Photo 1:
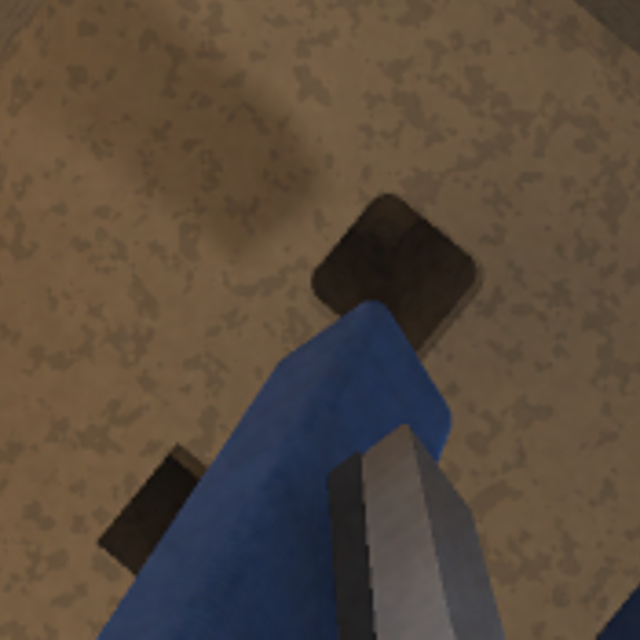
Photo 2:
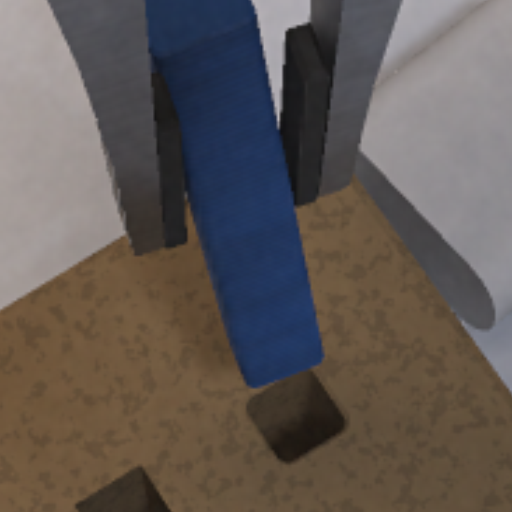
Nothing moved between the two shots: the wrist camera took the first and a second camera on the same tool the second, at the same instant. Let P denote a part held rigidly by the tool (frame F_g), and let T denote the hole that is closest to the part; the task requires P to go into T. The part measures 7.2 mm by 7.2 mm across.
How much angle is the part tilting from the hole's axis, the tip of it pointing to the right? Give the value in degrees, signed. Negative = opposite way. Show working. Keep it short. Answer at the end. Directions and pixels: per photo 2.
Tip at (275, 347)
30 mm back along its center line: (208, 72)
If it were straight, that would be at (289, 155)
The difference has a component of 90.4 px to the left
At about 14.85 px/mm, that's 90.4 / 14.85 = 6.1 mm
Its tail end leans asin(6.1 / 30) = 12° that way, so its tip points to the right
So: 12

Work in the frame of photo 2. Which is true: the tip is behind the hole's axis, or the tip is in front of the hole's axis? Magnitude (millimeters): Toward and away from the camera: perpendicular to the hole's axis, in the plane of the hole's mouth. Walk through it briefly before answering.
Photo 2: tip at (275, 347), hole at (295, 413)
Photo 1: tip at (363, 395), hole at (394, 280)
Let g be the gap along the axis, d the offset away from photo 2's camera, and s the offset to the right in photo 2
s ≈ -2.4 mm
In photo 2 it looks 5.4 mm out along the axis: 0.37 g + 0.93 d + 0.02 s = 5.4
In photo 1 it looks 4.9 mm out along the axis: 0.45 g - 0.89 d - 0.06 s = 4.9
Solving: g = 12.4 mm, d = 0.9 mm
So: behind, 0.9 mm

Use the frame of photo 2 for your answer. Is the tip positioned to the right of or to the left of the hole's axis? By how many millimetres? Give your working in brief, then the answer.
Tip at (275, 347), hole at (295, 413)
Gap along the axis ≈ 12.3 mm
Pushed straight in, it lands at (271, 402)
Its miss has a component of 25.2 px to the left
Scale that way ≈ 10.55 px/mm
Offset = 25.2 / 10.55 = 2.4 mm
So: left, 2.4 mm

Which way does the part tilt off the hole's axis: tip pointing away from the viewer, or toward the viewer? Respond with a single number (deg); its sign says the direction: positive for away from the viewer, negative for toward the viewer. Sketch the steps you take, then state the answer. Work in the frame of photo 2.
Tip at (275, 347)
30 mm back along its center line: (208, 72)
If it were straight, that would be at (289, 155)
The difference has a component of 89.5 px away from the viewer
At about 13.62 px/mm, that's 89.5 / 13.62 = 6.6 mm
Its tail end leans asin(6.6 / 30) = 13° that way, so its tip points toward the viewer
So: -13

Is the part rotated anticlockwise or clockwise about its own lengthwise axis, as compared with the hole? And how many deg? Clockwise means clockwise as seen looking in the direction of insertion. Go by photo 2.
clockwise, 14°

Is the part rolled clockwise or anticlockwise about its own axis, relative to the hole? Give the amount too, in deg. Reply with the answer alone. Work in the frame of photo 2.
clockwise, 14°
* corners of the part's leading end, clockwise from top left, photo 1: (267, 367), (378, 290), (461, 424), (347, 502)
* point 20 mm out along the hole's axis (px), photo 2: (306, 319)
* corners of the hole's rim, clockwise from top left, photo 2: (241, 402), (307, 361), (350, 424), (283, 465)
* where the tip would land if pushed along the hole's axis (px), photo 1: (350, 274)

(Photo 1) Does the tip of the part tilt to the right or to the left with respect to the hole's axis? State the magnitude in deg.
right, 13°

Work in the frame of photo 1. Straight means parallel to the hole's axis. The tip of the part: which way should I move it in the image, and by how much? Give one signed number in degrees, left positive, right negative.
13°

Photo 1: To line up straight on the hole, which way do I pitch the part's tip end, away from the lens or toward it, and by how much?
Toward the lens, 12°
